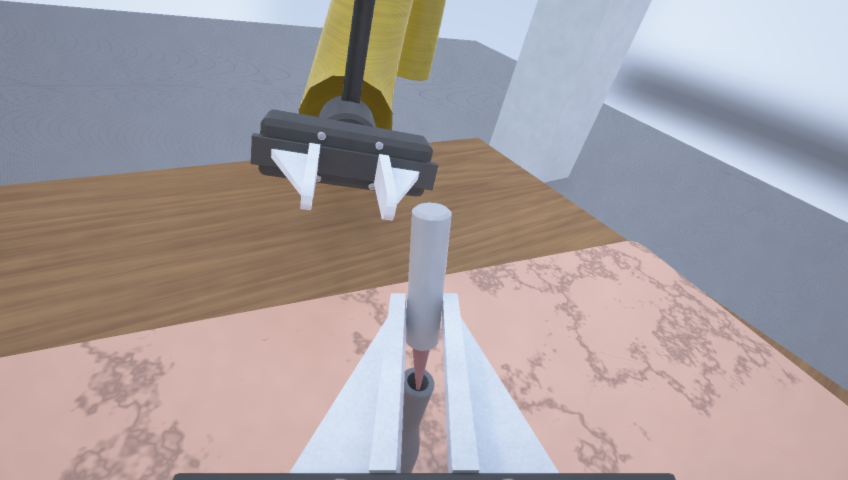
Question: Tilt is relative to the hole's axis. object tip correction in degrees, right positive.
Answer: -11

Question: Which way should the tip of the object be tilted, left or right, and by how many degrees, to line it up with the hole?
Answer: Left, 11 degrees

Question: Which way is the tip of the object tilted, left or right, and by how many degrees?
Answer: Right, 11 degrees

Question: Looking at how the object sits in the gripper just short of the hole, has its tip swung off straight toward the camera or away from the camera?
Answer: Its tip has swung 6° toward the camera.

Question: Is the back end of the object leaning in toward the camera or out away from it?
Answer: away

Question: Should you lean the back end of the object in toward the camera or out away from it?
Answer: toward

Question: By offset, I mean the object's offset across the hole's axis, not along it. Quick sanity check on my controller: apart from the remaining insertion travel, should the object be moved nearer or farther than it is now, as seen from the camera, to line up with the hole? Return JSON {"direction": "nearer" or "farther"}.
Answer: {"direction": "farther"}

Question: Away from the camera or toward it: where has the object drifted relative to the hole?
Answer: Toward it

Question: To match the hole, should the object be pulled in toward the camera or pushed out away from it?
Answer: Pushed out
